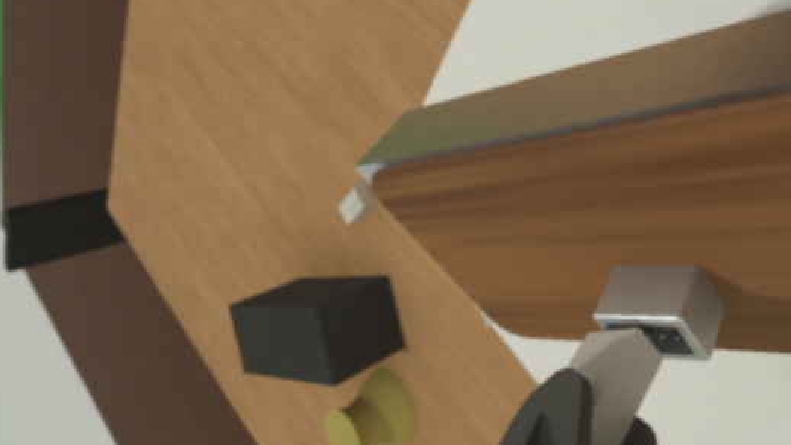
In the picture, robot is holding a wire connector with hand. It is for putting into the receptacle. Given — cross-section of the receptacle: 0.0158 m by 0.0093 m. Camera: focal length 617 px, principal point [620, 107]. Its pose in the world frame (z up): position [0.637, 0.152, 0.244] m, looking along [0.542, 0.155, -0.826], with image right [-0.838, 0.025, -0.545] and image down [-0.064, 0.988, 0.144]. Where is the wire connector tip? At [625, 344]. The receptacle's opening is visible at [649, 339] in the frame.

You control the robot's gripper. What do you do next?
Tilt the wire connector's back end 8 degrees to the right and 3 degrees away from the viewer, pivoting on its tip. Twist it 13 degrees clockwise, as seen from its back end. Shift the wire connector 3.9 mm to the right and 3.3 mm toward the viewer. Then slide it straight in.
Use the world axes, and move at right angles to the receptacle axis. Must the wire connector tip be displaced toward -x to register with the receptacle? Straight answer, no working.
yes
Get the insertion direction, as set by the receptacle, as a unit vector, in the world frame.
[0.12, -0.51, -0.85]
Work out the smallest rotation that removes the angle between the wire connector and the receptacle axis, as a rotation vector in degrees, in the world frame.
[-6, -5, 2]
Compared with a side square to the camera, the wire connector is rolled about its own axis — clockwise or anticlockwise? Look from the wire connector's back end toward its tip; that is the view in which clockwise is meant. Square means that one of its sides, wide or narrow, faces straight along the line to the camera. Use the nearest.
clockwise
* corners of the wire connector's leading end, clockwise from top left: [586, 331], [639, 326], [666, 359], [612, 361]
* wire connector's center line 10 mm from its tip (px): [599, 390]
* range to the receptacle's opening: 12.3 cm
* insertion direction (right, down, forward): [0.35, -0.63, 0.69]
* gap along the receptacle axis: 1.3 mm
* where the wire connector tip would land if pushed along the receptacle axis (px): [627, 338]
